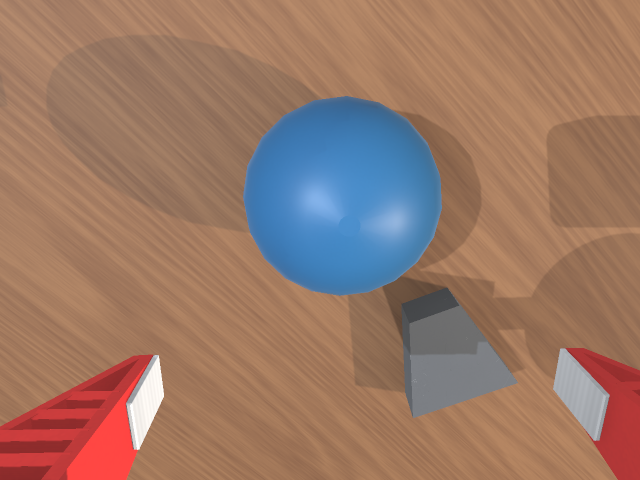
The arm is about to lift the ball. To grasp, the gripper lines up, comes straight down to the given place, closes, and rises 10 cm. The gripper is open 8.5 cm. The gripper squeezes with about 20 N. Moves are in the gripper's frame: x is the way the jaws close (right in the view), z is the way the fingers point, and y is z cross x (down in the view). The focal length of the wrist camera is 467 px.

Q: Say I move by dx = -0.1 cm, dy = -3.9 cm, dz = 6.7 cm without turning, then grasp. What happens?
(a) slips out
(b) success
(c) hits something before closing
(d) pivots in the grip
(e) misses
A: a

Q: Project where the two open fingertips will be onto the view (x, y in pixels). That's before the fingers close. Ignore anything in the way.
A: [208, 150] and [470, 147]

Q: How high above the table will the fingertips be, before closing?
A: 4.9 cm
